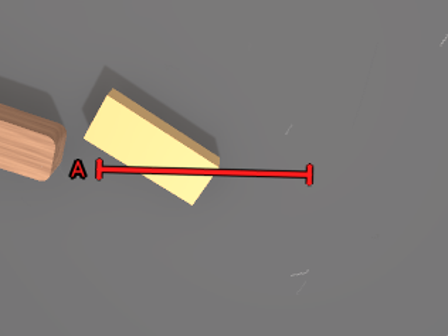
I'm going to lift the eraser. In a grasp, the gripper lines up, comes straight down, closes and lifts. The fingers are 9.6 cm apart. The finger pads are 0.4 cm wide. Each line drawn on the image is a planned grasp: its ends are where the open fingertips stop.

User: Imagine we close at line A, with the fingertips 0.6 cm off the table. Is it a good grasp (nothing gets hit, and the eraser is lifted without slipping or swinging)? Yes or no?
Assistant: No
